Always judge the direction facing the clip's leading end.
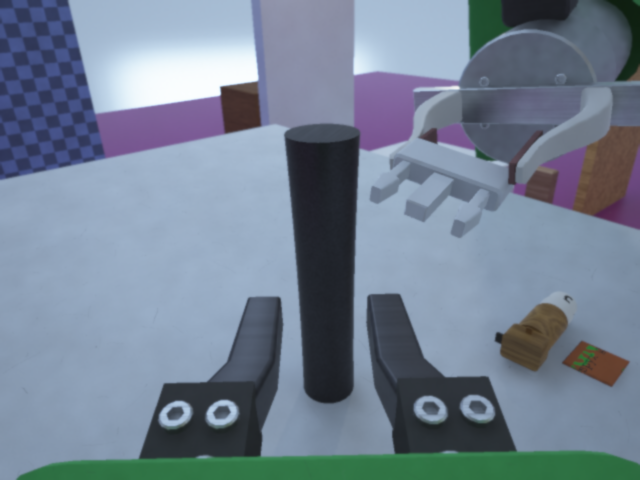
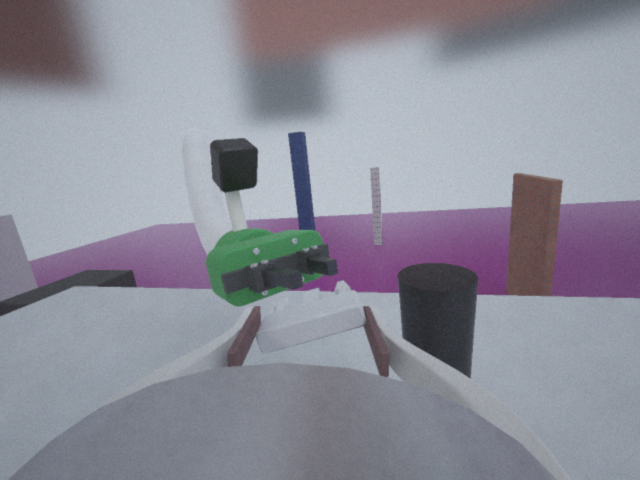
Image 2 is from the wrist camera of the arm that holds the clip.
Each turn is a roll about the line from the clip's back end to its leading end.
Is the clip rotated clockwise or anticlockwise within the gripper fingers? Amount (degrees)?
clockwise, 16 degrees
